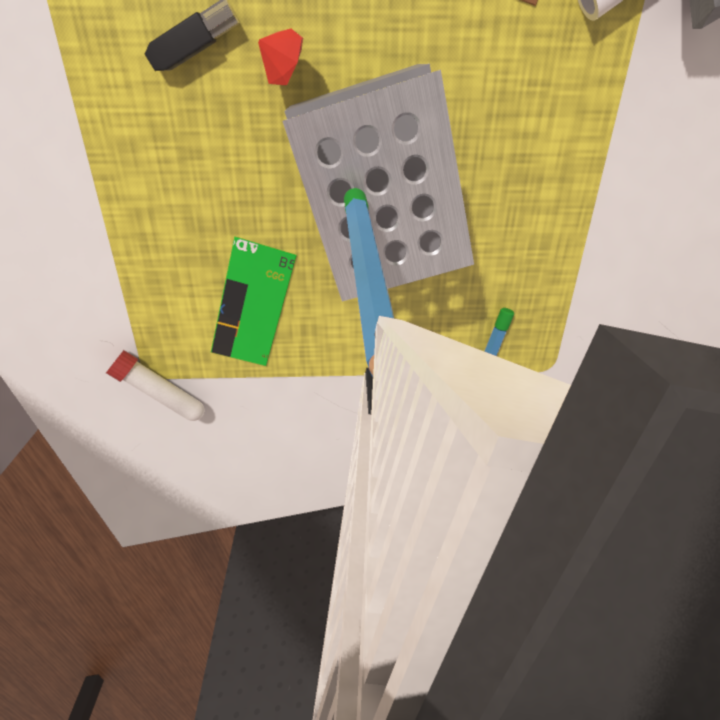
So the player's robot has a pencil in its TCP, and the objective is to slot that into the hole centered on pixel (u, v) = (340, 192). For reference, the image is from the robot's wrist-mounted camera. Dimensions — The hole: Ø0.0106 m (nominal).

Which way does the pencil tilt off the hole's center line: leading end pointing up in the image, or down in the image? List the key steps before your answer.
Leading end at (355, 198)
50 mm back along its center line: (363, 242)
If it were straight, that would be at (359, 230)
The difference has a component of 12.8 px down in the image
At about 2.7 px/mm, that's 12.8 / 2.7 = 4.7 mm
Its rear end leans asin(4.7 / 50) = 5° that way, so its leading end points up in the image
Answer: up
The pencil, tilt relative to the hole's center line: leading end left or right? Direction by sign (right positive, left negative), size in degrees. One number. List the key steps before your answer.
Leading end at (355, 198)
50 mm back along its center line: (363, 242)
If it were straight, that would be at (359, 230)
The difference has a component of 3.6 px right
At about 2.73 px/mm, that's 3.6 / 2.73 = 1.3 mm
Its rear end leans asin(1.3 / 50) = 1° that way, so its leading end points left
Answer: -1
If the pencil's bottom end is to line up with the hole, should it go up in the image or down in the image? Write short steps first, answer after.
Leading end at (355, 198), hole at (340, 192)
Gap along the axis ≈ 6.5 mm
Pushed straight in, it lands at (354, 195)
Its miss has a component of 3.4 px down in the image
Scale that way ≈ 2.24 px/mm
Offset = 3.4 / 2.24 = 1.5 mm
Answer: up
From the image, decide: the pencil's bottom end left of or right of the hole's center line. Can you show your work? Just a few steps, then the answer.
Leading end at (355, 198), hole at (340, 192)
Gap along the axis ≈ 6.5 mm
Pushed straight in, it lands at (354, 195)
Its miss has a component of 13.8 px right
Scale that way ≈ 2.17 px/mm
Offset = 13.8 / 2.17 = 6.4 mm
Answer: right
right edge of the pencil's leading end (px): (364, 198)
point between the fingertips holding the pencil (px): (381, 352)
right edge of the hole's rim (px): (352, 192)
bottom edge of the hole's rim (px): (340, 204)
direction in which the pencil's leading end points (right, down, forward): [-0.07, -0.59, 0.81]
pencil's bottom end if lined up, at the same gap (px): (340, 195)
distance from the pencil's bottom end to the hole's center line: 6.5 mm
